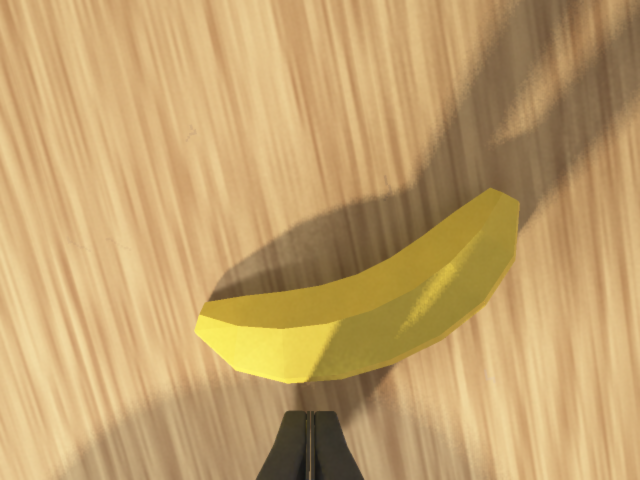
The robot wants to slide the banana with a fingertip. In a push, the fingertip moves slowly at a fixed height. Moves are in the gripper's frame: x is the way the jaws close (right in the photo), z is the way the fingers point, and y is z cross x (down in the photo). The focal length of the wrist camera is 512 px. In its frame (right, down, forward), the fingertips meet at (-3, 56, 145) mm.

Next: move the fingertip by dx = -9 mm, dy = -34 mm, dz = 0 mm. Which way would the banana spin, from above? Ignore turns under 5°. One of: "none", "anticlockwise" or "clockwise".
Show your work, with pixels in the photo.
The push goes from (310, 438) to (278, 324).
In the photo, it goes mostly up.
The center of mass is at (369, 306).
The push's line passes left of the center of mass.
Pushing up, left of the center of mass, turns it clockwise.
Answer: clockwise
